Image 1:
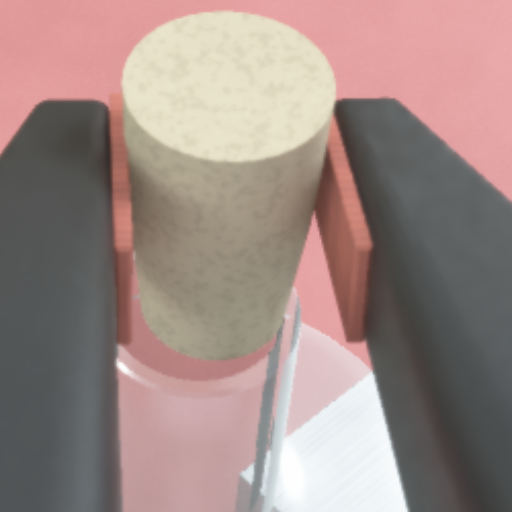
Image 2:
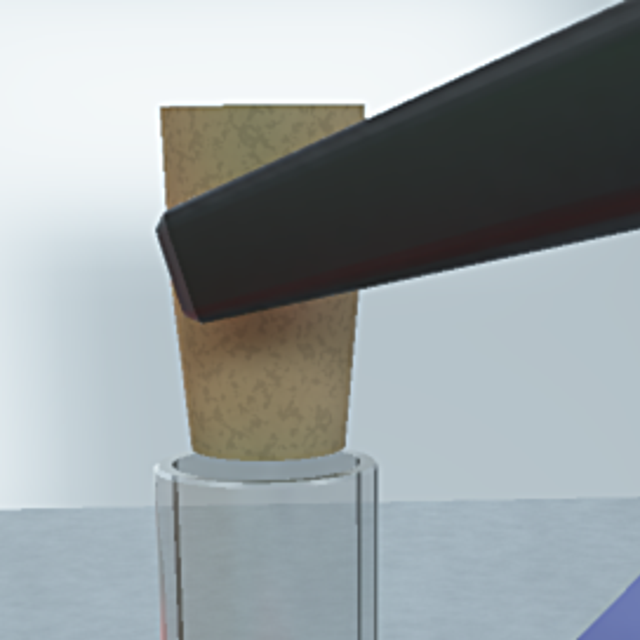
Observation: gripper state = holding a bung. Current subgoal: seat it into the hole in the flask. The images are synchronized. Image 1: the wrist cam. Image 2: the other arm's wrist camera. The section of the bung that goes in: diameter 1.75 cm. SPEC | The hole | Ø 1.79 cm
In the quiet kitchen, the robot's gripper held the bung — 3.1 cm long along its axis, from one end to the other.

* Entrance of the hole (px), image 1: (196, 307)
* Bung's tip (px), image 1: (213, 300)
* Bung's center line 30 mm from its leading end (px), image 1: (228, 89)
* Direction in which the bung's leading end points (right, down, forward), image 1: [0.00, 0.71, 0.71]
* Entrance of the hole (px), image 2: (266, 462)
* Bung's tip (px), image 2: (268, 446)
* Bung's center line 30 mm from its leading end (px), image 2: (262, 114)
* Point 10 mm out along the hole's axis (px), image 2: (264, 355)
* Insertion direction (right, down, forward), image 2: [0.01, 0.95, 0.31]
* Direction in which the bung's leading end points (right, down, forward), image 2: [0.01, 0.95, 0.32]
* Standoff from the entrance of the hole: 1 mm
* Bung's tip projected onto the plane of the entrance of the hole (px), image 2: (268, 459)
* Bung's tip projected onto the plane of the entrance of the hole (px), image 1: (212, 307)
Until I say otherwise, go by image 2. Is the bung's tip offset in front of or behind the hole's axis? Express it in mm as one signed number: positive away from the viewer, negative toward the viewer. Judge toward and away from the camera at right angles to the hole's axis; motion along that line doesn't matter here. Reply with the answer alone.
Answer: 2
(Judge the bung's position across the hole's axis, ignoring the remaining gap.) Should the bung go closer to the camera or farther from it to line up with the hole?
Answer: Closer
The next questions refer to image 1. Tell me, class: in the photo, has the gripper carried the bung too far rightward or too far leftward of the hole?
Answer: It has carried it too far rightward.
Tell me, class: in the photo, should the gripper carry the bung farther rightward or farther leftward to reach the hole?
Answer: It should carry it farther leftward.
